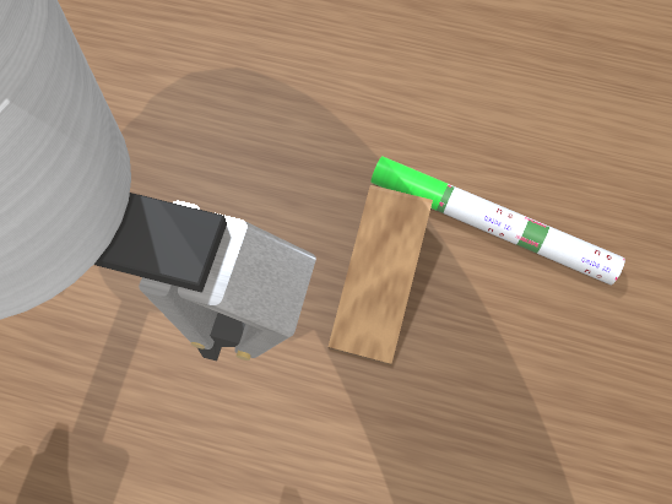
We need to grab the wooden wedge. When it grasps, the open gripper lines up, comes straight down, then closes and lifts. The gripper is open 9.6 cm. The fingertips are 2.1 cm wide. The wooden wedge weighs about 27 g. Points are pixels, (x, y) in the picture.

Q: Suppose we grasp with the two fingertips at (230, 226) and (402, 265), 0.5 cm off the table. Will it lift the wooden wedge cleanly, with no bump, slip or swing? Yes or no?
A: No
